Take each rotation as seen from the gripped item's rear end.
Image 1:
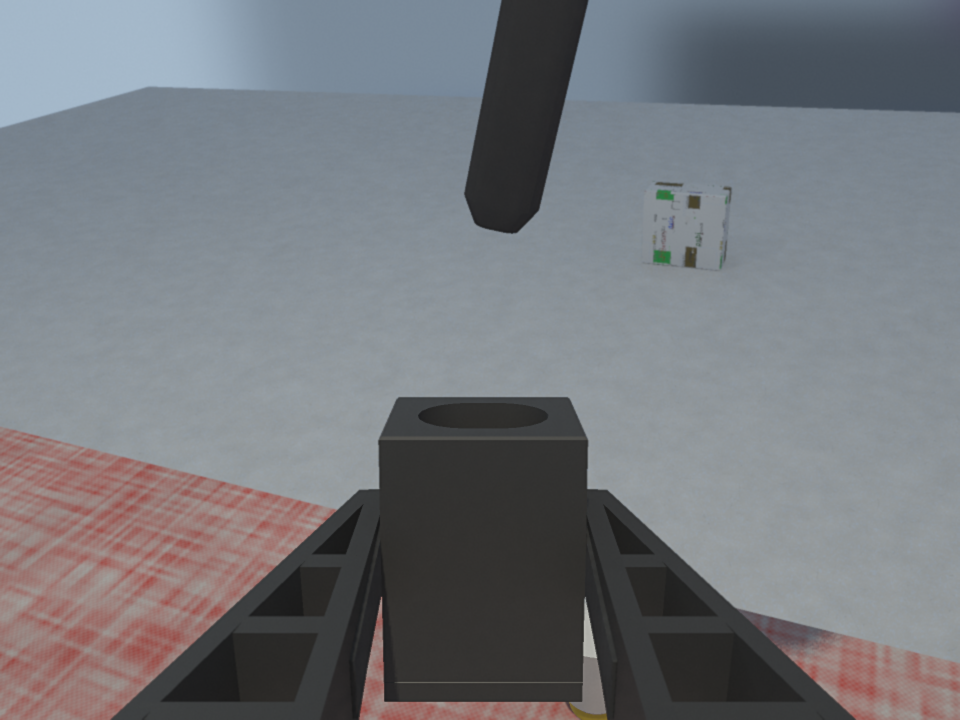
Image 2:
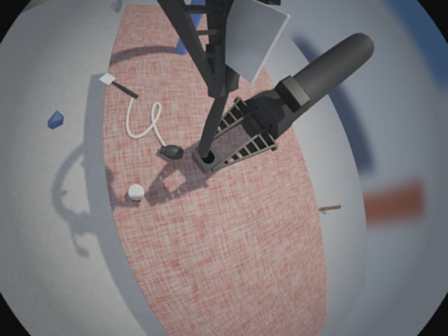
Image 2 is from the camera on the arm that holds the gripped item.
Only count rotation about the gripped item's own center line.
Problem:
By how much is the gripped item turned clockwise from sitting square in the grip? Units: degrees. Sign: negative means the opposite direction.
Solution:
8
